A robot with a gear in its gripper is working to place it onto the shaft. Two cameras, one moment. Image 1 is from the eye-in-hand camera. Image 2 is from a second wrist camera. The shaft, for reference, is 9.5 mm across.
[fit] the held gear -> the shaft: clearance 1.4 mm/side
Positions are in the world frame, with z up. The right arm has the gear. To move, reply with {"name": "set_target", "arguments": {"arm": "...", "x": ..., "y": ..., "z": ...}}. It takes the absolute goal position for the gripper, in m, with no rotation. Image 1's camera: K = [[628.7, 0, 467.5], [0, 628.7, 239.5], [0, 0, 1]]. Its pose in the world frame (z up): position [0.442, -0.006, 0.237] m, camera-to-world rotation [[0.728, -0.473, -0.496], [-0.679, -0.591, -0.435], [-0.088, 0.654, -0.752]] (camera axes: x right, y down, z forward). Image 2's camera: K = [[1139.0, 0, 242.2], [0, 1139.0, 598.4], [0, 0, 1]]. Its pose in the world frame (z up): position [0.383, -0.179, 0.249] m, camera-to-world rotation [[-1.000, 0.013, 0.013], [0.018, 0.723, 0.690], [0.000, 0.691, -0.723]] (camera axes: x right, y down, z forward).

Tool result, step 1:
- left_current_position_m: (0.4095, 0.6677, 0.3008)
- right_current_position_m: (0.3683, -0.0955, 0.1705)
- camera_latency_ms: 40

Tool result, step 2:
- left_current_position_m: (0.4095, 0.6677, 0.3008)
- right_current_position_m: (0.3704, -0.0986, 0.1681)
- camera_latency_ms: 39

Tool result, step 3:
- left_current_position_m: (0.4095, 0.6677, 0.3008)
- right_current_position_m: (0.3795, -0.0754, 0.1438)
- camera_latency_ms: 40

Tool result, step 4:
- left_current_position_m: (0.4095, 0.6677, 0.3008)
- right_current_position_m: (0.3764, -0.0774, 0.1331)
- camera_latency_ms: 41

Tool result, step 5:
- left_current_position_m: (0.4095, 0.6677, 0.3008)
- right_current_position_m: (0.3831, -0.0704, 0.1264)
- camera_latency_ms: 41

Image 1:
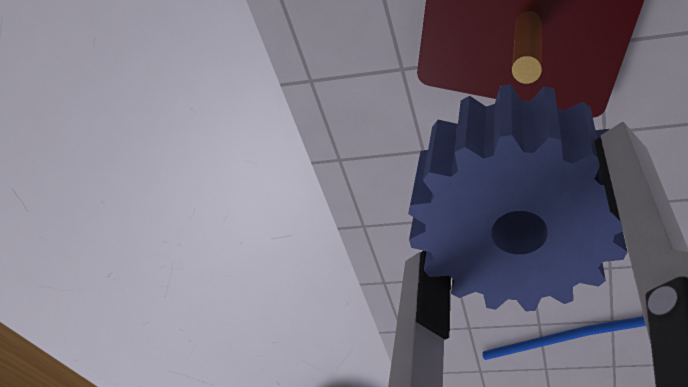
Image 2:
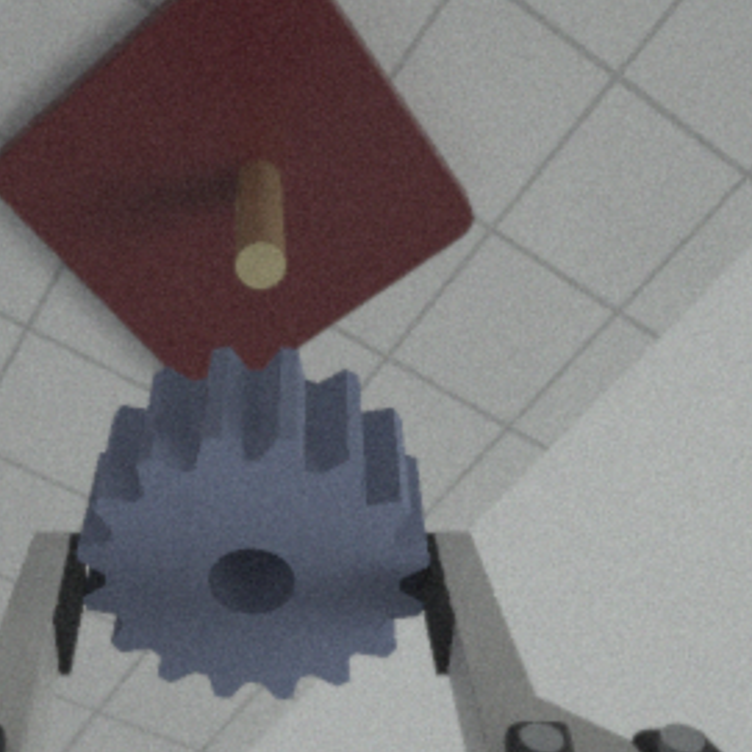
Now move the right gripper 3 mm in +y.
{"name": "set_target", "arguments": {"arm": "right", "x": 0.3831, "y": -0.0674, "z": 0.1264}}
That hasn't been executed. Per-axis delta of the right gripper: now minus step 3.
(0.0036, 0.0050, -0.0174)
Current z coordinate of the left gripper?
0.3008
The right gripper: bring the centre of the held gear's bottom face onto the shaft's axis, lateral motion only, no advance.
{"name": "set_target", "arguments": {"arm": "right", "x": 0.3818, "y": -0.0735, "z": 0.1264}}
